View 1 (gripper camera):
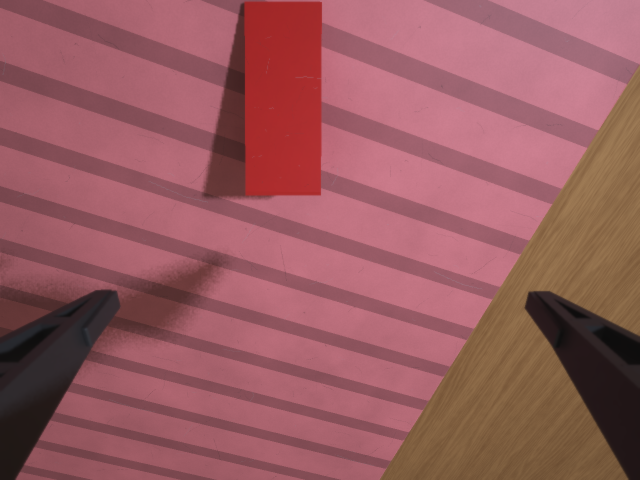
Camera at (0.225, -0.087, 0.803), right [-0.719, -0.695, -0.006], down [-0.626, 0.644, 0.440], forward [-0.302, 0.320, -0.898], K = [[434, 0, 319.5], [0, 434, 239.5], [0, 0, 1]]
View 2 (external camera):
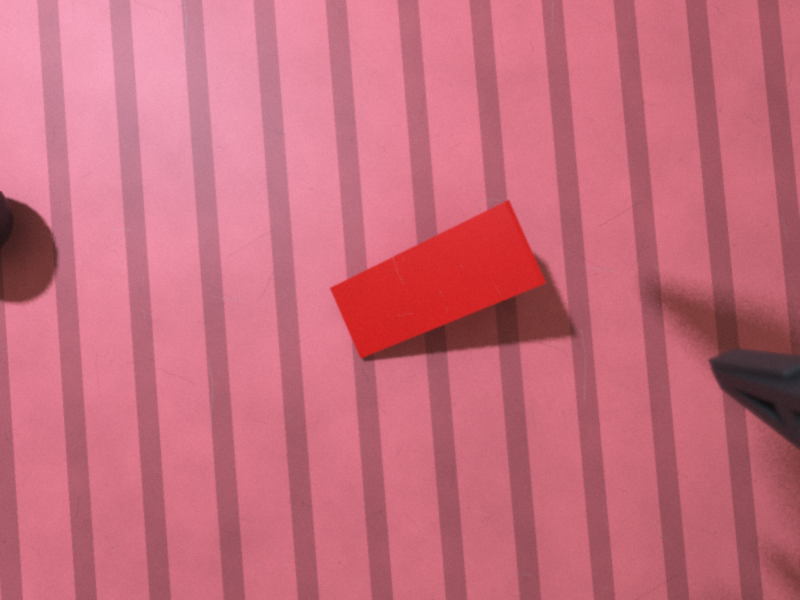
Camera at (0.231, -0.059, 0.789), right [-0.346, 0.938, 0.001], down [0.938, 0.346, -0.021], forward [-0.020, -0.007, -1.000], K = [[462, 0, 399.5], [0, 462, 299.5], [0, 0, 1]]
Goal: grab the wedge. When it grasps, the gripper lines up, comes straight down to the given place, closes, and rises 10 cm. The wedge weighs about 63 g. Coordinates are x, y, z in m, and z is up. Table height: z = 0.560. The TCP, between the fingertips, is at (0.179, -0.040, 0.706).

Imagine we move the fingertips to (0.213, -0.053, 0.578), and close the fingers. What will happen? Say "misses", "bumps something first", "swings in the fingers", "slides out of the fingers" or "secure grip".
secure grip

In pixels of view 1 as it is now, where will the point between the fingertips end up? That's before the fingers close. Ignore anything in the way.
(292, 101)

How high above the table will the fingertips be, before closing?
0.018 m

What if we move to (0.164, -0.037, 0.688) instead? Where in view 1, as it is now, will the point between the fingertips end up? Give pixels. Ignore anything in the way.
(348, 301)

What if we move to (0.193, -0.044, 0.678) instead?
(299, 216)
